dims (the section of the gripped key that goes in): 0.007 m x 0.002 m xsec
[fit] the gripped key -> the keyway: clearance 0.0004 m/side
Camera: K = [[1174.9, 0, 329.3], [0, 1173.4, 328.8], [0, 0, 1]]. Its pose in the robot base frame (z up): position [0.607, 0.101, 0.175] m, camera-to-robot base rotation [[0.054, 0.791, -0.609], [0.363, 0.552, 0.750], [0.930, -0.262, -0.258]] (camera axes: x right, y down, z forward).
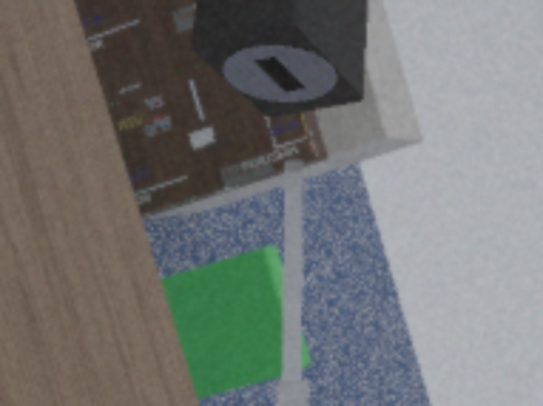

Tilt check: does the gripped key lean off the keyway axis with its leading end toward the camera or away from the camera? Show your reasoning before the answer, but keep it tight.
Leading end at (293, 165)
20 mm back along its center line: (292, 322)
If it were straight, that would be at (281, 330)
The difference has a component of 6.9 px toward the camera
At about 2.59 px/mm, that's 6.9 / 2.59 = 2.7 mm
Its rear end leans asin(2.7 / 20) = 8° that way, so its leading end points away from the camera
=> away

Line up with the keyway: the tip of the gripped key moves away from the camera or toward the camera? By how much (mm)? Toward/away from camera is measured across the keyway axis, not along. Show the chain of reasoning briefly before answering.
Leading end at (293, 165), keyway at (280, 74)
Gap along the axis ≈ 9.3 mm
Pushed straight in, it lands at (298, 93)
Its miss has a component of 17.0 px away from the camera
Scale that way ≈ 4.14 px/mm
Offset = 17.0 / 4.14 = 4.1 mm
=> 4.1 mm toward

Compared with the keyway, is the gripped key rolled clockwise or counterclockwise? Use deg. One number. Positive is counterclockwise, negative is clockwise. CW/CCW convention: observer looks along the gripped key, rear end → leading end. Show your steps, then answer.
Across its leading end, its midline runs from (284, 164) to (302, 165)
Matched to the keyway, that would run from (285, 167) to (301, 163)
So it's rolled about 28° clockwise
=> -28

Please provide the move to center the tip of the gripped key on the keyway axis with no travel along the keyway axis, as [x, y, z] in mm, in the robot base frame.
[1.3, -4.5, -0.5]

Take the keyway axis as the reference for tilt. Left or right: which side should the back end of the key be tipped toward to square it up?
Left

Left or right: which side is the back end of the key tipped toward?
Right

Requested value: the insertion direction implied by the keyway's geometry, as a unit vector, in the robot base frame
[-0.93, -0.29, 0.23]

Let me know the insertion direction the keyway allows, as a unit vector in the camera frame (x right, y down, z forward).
[0.06, -0.96, 0.28]

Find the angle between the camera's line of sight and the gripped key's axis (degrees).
58
